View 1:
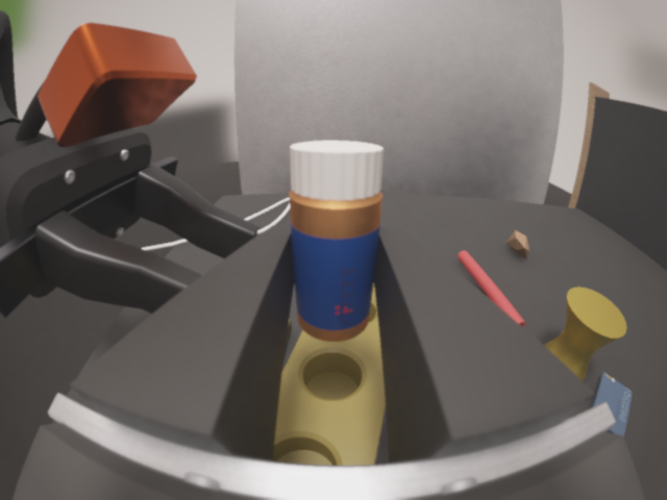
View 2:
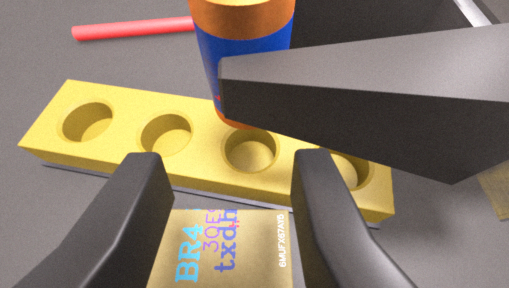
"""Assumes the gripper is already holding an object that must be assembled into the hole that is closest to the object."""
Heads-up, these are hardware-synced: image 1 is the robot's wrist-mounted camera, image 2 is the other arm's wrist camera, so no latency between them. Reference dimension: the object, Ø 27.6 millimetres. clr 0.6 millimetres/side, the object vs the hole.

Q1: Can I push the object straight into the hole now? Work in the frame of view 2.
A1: Yes. It's lined up and straight, so push it straight in.
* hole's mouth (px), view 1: [332, 372]
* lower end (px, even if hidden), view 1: [333, 319]
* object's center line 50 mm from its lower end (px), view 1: [335, 193]
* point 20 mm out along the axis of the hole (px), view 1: [332, 345]
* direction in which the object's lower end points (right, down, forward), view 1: [-0.01, 0.87, 0.49]
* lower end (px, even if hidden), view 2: [248, 104]
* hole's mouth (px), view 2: [250, 146]
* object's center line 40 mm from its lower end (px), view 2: [242, 12]
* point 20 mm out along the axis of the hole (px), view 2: [249, 125]
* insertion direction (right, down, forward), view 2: [0.01, 0.49, 0.87]
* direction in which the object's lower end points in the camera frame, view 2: [0.01, 0.49, 0.87]
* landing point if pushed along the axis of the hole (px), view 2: [250, 146]
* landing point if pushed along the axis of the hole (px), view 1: [332, 372]
